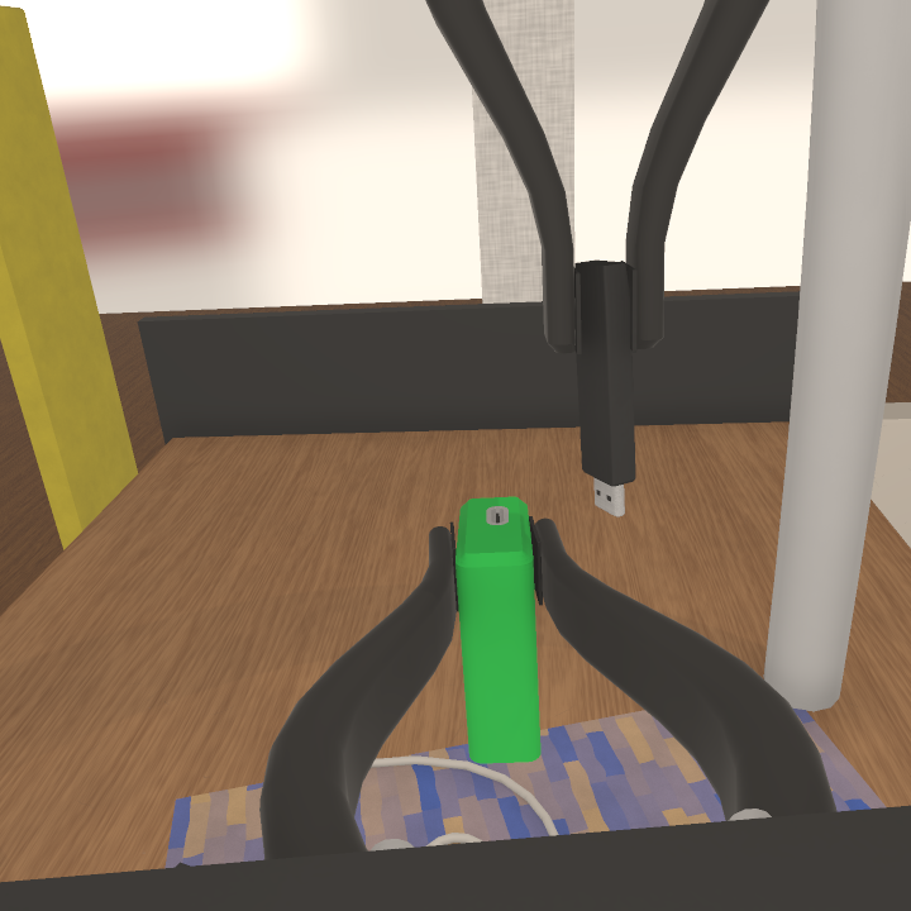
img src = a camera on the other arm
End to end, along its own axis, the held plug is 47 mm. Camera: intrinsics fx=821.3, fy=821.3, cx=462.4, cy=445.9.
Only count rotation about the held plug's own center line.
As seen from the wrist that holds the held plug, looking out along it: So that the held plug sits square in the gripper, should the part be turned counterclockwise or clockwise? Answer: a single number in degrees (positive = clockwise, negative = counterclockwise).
+26.0
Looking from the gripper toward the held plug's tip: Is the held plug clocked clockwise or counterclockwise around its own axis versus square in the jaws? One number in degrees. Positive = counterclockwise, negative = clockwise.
+26.0
